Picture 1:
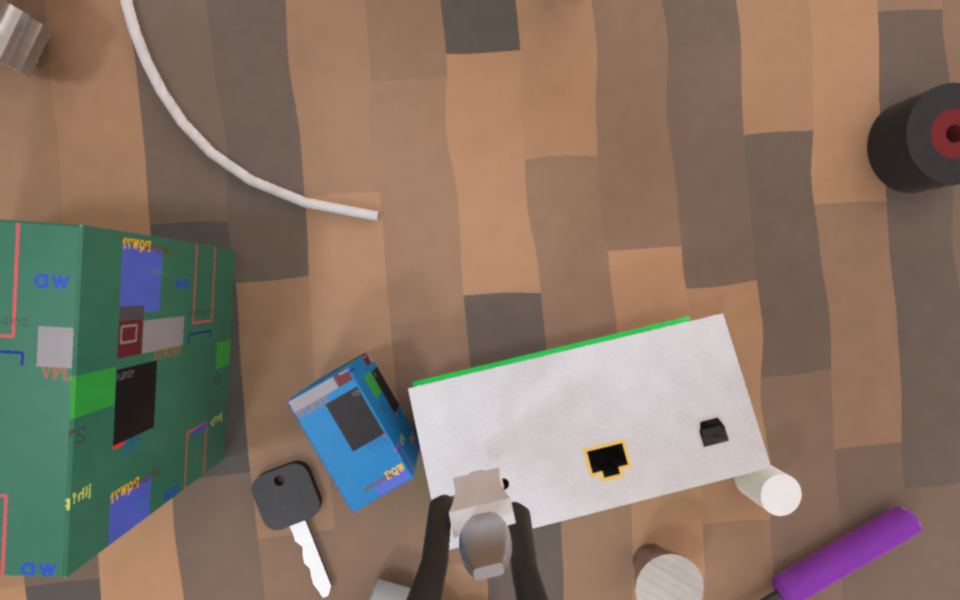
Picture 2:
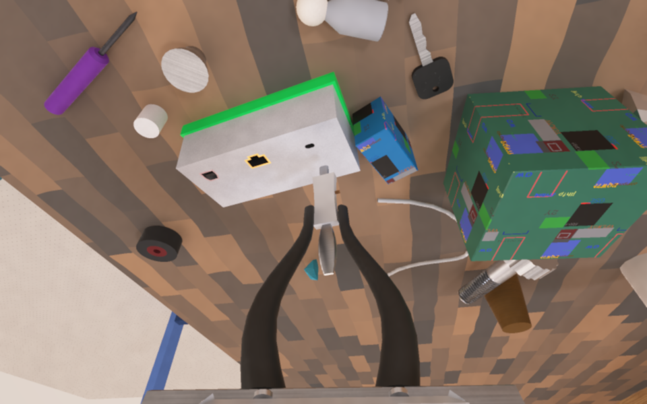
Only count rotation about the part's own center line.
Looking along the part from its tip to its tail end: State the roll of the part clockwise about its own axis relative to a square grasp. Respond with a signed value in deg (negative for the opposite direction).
18

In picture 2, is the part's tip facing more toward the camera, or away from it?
away

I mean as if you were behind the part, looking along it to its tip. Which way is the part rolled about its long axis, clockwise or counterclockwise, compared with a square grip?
counterclockwise
